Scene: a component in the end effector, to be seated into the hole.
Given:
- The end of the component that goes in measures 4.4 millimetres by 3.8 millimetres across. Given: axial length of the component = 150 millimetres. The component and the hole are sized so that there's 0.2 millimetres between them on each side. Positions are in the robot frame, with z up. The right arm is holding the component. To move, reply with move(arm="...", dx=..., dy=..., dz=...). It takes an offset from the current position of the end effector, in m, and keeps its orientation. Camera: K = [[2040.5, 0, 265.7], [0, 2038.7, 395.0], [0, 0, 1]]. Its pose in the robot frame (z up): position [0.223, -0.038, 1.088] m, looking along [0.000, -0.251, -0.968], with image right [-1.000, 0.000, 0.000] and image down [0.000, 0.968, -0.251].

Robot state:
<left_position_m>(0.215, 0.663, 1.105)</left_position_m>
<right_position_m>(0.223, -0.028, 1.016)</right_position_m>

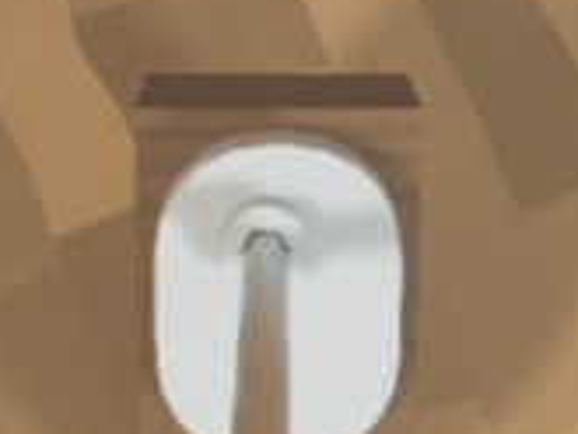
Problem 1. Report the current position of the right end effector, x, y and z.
(0.223, -0.028, 1.016)
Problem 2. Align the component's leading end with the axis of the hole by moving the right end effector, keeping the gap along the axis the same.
move(arm="right", dx=0.000, dy=0.000, dz=0.000)
